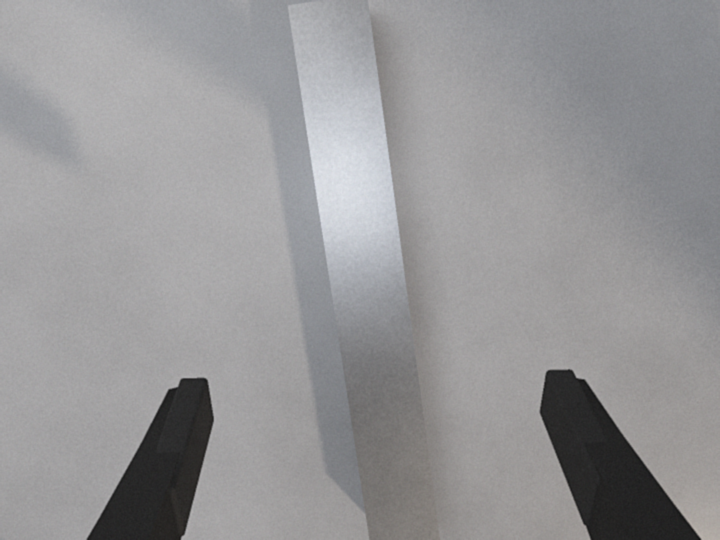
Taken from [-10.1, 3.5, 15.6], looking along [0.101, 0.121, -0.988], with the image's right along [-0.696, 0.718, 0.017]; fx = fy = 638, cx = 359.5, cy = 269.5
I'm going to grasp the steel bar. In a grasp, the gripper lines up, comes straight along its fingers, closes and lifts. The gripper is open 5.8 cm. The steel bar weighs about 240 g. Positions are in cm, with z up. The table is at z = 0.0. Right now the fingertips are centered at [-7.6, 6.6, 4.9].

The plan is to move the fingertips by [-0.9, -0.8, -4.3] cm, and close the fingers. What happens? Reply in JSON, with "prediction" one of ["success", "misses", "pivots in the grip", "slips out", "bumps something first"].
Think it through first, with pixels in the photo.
Open fingertips: [250, 286] and [493, 281]
Their height above the table: 0.6 cm
Way in: clear.
The fingers overlap it by 1.1 cm from their tips.
Width at the pads: 1.7 cm
Once gripped, the pads press on it about 5° from head-on.
Weight: about 240 g
Center of mass: [368, 285]
The pads can hold that.
Answer: {"prediction": "success"}

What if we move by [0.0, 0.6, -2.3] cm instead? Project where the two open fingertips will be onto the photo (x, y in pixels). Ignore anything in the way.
[255, 378] and [528, 372]

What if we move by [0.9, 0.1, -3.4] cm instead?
[219, 377] and [472, 371]

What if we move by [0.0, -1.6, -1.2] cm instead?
[161, 319] and [464, 312]

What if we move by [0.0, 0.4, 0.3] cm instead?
[224, 418] and [561, 410]
